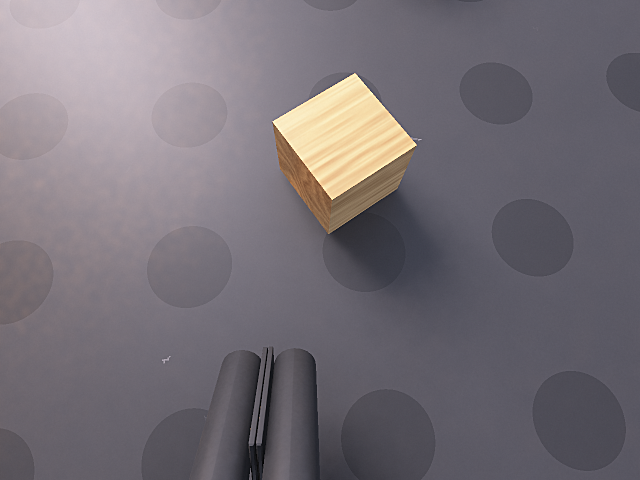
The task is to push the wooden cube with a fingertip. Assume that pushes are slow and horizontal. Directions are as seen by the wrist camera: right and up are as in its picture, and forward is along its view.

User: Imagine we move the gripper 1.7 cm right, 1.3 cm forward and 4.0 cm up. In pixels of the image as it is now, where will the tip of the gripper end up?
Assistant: (340, 195)

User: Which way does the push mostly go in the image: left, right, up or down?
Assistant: up

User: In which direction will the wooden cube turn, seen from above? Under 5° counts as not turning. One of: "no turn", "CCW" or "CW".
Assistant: CCW

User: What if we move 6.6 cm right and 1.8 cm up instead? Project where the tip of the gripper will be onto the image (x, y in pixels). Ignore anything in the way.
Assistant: (554, 284)

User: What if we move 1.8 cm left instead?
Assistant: (189, 364)

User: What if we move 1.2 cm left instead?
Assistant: (215, 364)
